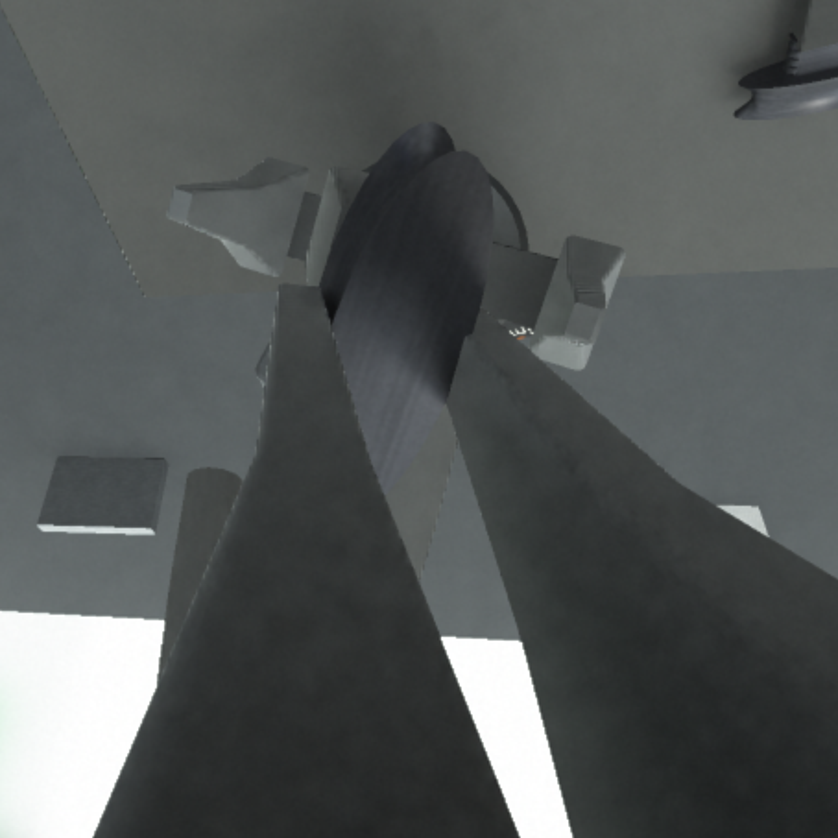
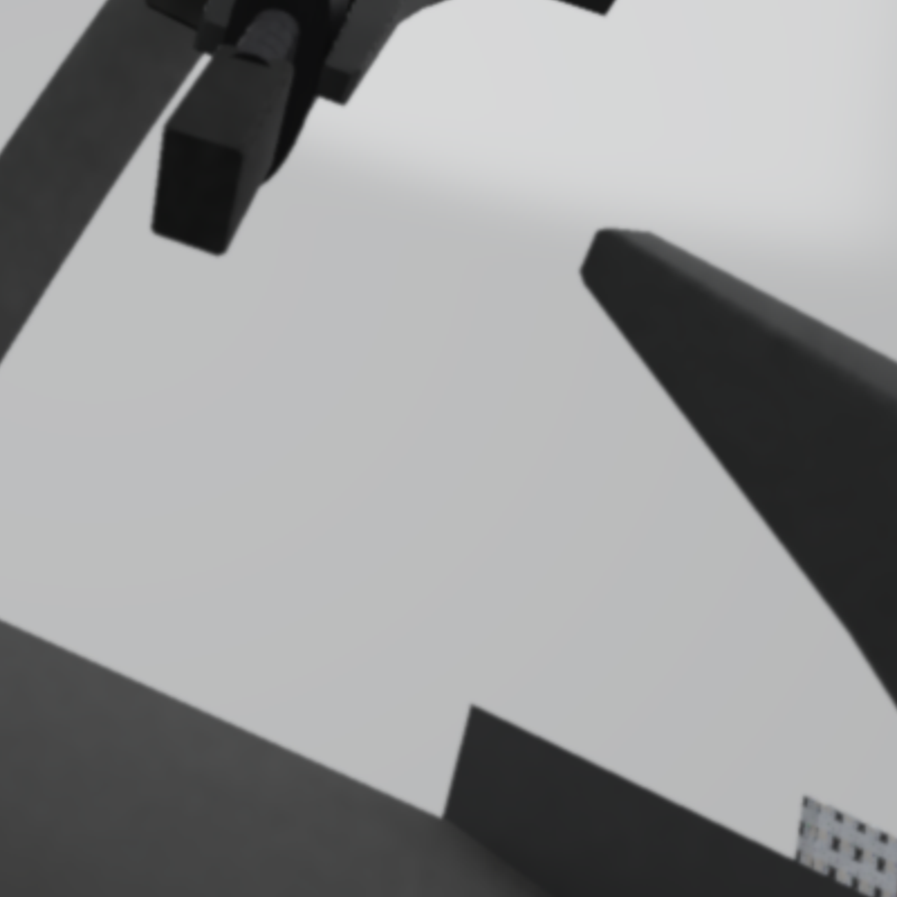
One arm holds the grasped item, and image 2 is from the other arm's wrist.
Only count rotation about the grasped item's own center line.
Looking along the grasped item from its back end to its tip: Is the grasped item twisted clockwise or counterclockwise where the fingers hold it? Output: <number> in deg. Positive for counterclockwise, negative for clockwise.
-6
